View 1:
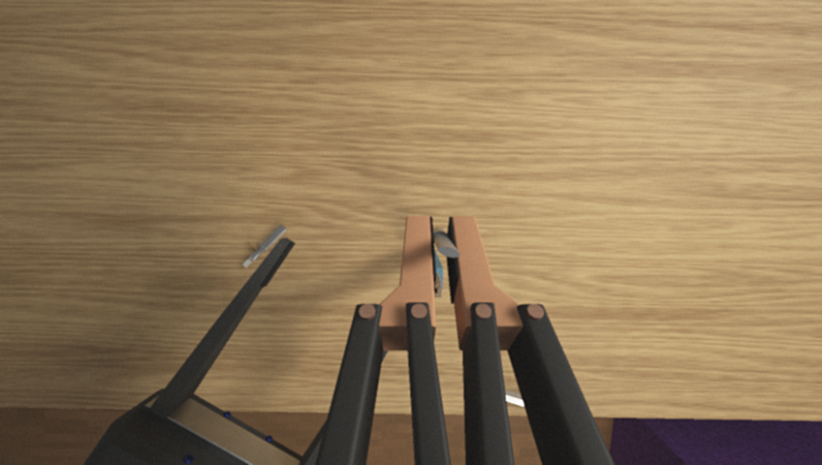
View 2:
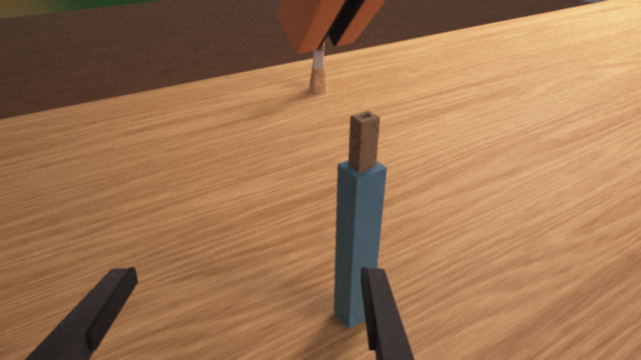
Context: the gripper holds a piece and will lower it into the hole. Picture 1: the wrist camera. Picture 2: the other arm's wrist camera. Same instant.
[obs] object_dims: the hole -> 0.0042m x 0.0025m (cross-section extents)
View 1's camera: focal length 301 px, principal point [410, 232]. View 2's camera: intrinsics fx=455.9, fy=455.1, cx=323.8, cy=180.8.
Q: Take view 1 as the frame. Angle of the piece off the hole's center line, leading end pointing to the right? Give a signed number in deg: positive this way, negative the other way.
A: 0
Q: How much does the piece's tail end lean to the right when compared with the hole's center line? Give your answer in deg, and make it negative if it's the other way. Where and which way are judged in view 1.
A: 0
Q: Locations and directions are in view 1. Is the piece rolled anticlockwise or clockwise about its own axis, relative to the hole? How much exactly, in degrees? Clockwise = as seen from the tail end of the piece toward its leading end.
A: Hard to tell from this view: probably between 35° clockwise and 2° clockwise. A closer look or another angle would help.
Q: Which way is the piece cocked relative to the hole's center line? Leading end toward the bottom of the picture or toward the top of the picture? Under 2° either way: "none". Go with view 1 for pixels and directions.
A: none
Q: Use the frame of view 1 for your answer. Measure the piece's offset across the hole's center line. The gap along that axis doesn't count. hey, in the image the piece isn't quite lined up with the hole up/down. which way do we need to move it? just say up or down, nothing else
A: down
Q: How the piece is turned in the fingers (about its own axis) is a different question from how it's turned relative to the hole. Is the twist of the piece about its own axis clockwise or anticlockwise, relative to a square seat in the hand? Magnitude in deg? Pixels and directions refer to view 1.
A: Can't tell exactly from this view: probably between 25° clockwise and 8° anticlockwise. A closer look or another angle would help.
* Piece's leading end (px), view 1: [435, 230]
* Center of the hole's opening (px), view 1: [433, 290]
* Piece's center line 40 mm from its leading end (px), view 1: [445, 246]
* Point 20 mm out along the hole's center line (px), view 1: [436, 305]
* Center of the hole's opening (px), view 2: [365, 116]
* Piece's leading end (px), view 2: [317, 68]
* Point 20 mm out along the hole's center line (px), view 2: [368, 62]
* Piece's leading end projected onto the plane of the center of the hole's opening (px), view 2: [317, 88]
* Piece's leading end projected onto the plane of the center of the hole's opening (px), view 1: [434, 228]
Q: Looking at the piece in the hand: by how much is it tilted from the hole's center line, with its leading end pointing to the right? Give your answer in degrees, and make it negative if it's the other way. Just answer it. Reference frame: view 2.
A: 0
